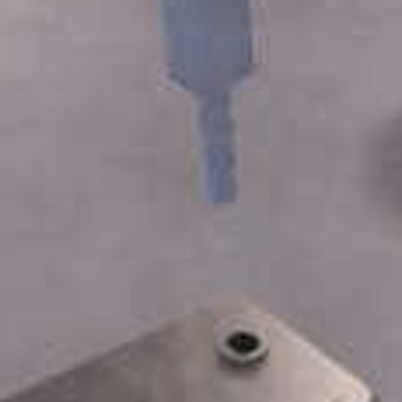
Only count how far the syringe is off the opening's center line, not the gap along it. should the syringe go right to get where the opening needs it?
yes
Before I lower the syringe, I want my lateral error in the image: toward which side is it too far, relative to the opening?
The left.
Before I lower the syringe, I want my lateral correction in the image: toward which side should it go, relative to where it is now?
The right.
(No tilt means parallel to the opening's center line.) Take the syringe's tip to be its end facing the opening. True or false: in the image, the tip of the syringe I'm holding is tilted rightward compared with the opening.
True
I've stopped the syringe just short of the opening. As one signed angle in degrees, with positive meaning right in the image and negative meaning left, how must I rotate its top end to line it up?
6°
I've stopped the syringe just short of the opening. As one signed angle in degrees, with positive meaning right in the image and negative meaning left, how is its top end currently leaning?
-6°
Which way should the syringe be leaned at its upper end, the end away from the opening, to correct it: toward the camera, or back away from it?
Toward the camera
